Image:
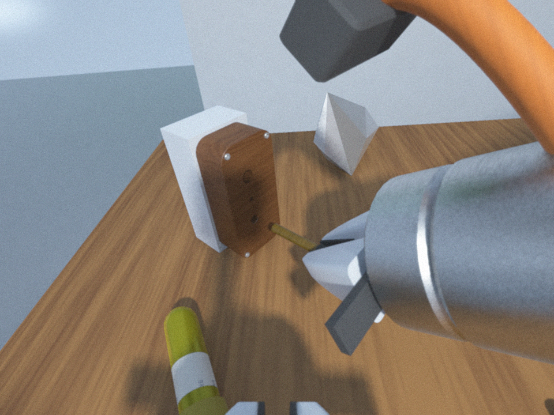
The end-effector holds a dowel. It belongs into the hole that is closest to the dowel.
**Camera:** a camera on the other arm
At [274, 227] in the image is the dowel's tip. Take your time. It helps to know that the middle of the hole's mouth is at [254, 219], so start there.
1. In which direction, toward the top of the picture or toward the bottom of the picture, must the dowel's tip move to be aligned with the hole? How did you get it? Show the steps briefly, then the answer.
Tip at [274, 227], hole at [254, 219]
Gap along the axis ≈ 20.9 mm
Pushed straight in, it lands at [254, 216]
Its miss has a component of 1.8 px toward the top of the picture
Scale that way ≈ 1.31 px/mm
Offset = 1.8 / 1.31 = 1.4 mm
Final answer: down
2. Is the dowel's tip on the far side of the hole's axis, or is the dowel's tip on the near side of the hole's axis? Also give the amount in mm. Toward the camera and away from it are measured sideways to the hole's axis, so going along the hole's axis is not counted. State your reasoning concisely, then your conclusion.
Tip at [274, 227], hole at [254, 219]
Gap along the axis ≈ 20.9 mm
Pushed straight in, it lands at [254, 216]
Its miss has a component of 1.6 px to the near side
Scale that way ≈ 0.79 px/mm
Offset = 1.6 / 0.79 = 2.0 mm
Final answer: 2.0 mm to the near side
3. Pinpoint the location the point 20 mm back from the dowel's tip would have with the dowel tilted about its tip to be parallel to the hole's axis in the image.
[296, 239]
